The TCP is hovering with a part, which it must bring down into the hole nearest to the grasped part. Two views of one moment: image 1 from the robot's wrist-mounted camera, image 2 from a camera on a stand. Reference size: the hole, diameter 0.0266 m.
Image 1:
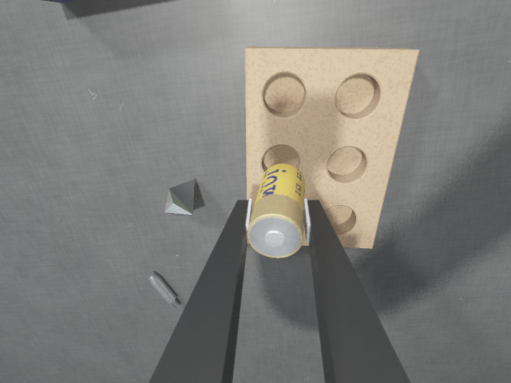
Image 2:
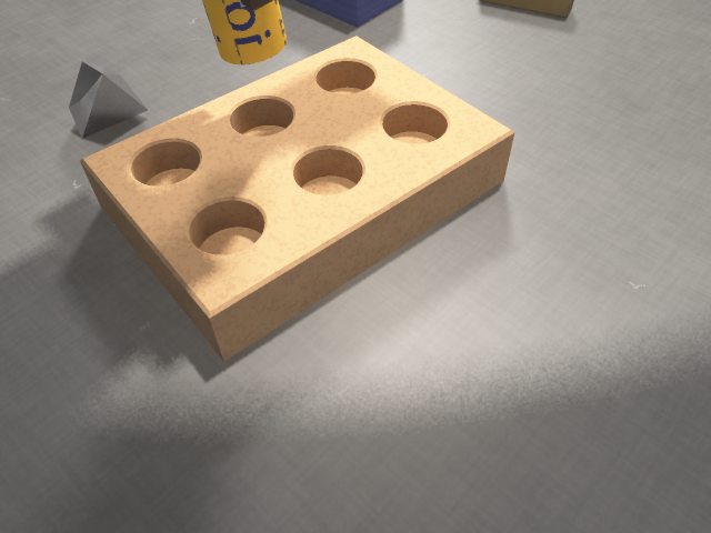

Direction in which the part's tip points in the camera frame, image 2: [0.14, 0.66, 0.74]
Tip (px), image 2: [253, 46]
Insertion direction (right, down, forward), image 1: [0.05, -0.48, 0.88]
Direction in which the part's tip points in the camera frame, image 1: [0.15, -0.54, 0.83]
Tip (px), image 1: [283, 183]
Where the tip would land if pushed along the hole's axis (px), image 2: [263, 115]
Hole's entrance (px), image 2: [261, 115]
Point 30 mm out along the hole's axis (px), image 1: [281, 183]
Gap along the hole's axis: 31 mm
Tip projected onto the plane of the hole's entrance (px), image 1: [282, 163]

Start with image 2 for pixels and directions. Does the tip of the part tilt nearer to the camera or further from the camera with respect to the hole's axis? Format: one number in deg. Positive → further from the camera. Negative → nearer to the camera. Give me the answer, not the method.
-3

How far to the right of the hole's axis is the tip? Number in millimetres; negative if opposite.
+1

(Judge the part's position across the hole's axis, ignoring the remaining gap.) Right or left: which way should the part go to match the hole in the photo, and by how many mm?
Left, 1 mm
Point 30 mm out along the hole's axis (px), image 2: [251, 49]
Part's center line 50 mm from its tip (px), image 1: [274, 237]
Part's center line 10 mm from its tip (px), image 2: [246, 21]

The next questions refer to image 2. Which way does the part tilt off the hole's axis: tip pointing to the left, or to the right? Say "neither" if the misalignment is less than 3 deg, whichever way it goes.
Right

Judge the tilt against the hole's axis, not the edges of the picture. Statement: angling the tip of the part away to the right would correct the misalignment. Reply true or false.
false
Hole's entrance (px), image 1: [281, 164]
